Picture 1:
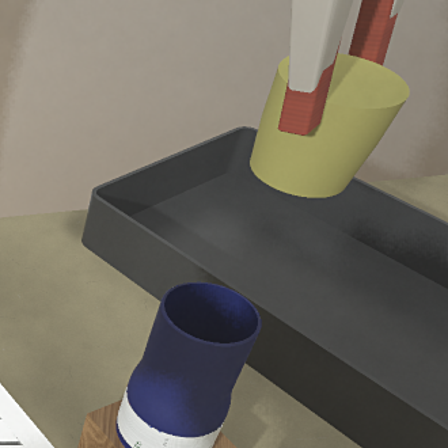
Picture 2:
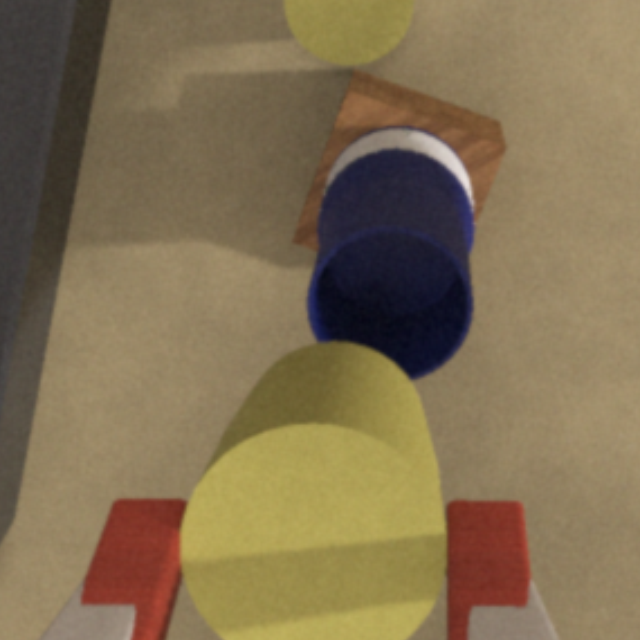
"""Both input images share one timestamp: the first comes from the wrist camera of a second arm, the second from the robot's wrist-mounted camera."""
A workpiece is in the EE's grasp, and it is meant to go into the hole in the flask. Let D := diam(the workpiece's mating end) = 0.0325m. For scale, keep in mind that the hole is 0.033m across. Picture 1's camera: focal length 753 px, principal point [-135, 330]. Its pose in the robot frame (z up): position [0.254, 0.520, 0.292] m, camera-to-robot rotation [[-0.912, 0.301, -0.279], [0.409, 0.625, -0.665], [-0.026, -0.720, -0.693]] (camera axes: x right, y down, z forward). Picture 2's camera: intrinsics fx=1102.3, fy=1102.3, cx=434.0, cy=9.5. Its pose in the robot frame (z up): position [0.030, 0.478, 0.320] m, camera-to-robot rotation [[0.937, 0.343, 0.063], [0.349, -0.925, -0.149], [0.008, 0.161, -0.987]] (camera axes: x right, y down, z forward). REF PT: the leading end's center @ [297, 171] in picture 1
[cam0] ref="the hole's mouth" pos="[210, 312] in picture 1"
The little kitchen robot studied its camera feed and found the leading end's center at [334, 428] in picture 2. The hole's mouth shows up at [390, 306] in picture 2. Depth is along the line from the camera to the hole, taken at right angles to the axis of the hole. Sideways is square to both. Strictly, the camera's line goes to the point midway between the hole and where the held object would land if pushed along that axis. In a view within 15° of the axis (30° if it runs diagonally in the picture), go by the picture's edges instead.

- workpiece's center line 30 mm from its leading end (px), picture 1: [340, 82]
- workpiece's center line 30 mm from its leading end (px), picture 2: [314, 544]
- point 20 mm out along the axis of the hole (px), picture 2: [386, 350]
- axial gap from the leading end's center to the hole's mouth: 60.4 mm
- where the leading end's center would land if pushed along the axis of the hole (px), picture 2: [358, 274]
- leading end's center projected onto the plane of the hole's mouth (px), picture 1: [237, 312]

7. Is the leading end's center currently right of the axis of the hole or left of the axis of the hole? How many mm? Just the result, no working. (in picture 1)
right, 8.4 mm

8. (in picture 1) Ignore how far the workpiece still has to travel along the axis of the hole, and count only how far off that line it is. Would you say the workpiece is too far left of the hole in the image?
No

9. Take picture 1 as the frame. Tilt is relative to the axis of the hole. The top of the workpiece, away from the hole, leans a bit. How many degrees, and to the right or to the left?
2.1° to the right

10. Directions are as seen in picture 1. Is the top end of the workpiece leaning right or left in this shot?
Right.

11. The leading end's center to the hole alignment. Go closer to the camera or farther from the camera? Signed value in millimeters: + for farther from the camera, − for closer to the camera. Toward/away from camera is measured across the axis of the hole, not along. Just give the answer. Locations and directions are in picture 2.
6.2
